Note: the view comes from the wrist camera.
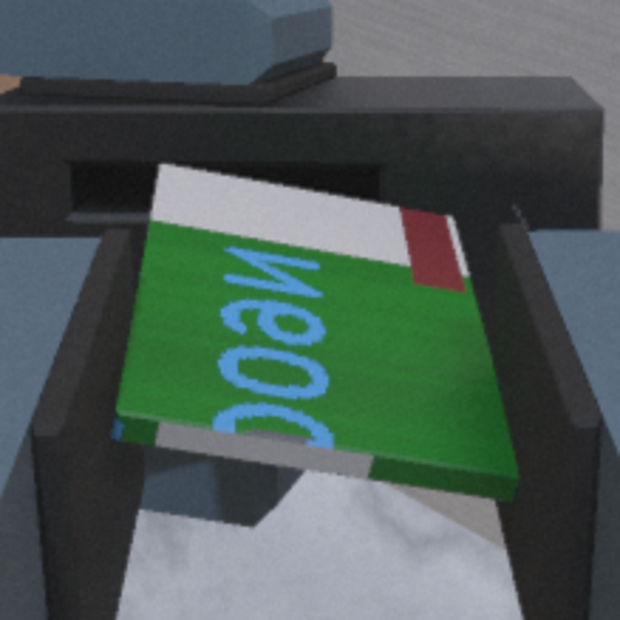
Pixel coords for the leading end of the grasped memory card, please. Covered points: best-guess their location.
(305, 201)

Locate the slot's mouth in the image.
(223, 192)

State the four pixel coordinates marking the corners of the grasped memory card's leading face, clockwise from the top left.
(161, 162), (452, 216), (445, 238), (156, 185)

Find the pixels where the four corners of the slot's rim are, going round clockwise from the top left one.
(68, 167), (379, 169), (379, 217), (70, 214)

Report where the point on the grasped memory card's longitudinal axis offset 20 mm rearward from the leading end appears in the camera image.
(313, 341)

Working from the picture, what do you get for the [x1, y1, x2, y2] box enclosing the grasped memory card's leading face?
[156, 162, 452, 238]

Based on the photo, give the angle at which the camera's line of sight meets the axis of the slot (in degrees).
15

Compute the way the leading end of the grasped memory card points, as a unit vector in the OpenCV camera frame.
[-0.04, -0.40, 0.92]

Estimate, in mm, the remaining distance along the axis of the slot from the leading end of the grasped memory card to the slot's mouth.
Hard to tell when looking along the axis: probably 0 to 11 mm. A side view would help.

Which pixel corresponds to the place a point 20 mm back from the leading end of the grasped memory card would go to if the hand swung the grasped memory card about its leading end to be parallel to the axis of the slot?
(281, 268)

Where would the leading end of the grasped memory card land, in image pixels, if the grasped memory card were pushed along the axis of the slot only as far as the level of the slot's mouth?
(308, 194)

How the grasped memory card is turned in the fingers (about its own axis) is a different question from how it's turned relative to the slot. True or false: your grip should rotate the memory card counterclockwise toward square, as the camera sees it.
True

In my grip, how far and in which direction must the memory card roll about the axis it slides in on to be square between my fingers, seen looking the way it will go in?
13° counterclockwise

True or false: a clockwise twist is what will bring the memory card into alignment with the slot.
False

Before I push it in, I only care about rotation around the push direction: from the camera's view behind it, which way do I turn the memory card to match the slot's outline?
Counterclockwise

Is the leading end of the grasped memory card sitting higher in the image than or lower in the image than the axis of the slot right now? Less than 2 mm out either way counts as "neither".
neither

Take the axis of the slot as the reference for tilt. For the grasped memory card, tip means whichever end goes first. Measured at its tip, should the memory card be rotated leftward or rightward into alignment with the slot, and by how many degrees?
Rightward, 6°

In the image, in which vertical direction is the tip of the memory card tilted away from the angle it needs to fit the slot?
Up

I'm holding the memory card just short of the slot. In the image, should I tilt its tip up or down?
Down
